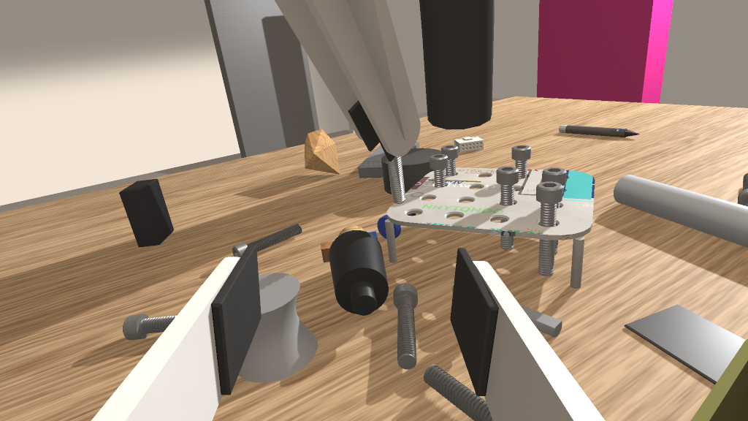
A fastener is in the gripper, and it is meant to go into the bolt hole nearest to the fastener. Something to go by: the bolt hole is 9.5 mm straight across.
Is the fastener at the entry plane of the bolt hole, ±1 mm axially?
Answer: No
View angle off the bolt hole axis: 68 degrees
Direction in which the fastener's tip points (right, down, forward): [0.12, 0.71, 0.69]
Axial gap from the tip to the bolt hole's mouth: 10 mm
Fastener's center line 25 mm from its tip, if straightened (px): (394, 158)
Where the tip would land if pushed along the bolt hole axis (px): (400, 215)
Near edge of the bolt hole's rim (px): (414, 215)
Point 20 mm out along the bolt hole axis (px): (411, 180)

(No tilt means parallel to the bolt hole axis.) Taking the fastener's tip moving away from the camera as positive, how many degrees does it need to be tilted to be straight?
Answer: -23°

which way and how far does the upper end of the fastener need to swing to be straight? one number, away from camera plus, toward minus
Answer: +23°

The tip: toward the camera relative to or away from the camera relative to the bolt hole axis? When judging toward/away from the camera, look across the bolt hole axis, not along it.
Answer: Toward

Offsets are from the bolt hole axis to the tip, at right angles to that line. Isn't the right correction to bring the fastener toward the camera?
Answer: No
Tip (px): (399, 199)
